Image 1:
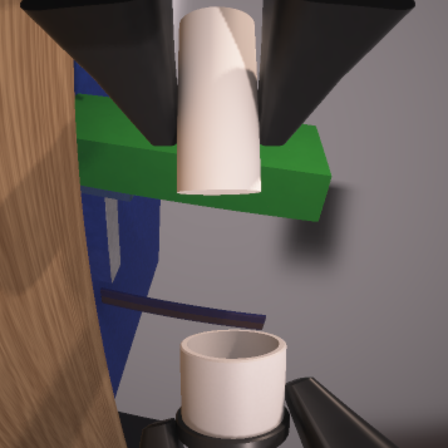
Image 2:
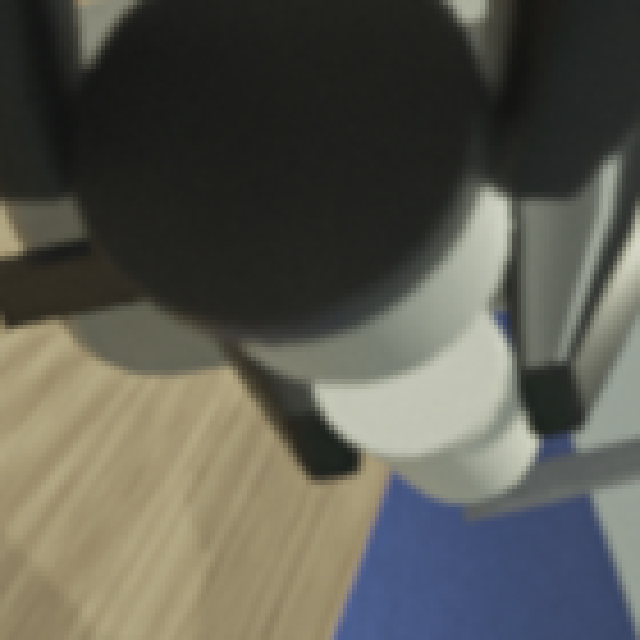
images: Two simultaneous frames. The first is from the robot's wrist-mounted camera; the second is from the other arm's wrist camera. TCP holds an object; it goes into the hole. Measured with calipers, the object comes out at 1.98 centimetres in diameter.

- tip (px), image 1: (218, 192)
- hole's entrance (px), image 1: (233, 343)
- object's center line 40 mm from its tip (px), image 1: (216, 36)
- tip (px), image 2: (405, 360)
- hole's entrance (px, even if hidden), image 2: (353, 234)
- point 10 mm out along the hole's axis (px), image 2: (379, 270)
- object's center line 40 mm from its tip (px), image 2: (460, 425)
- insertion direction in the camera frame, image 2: [-0.27, -0.34, -0.90]
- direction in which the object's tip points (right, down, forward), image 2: [-0.26, -0.33, -0.91]
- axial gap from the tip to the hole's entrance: 36.1 mm
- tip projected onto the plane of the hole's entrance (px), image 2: (317, 259)
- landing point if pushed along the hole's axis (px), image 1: (219, 341)
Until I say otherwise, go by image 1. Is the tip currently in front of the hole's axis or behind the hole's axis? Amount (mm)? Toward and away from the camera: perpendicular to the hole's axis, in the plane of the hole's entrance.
behind, 1.3 mm
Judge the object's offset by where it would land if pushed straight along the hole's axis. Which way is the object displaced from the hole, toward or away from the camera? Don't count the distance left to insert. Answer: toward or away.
away
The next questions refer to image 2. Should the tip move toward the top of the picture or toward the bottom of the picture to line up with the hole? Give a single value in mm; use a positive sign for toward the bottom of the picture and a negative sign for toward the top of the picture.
-1.8
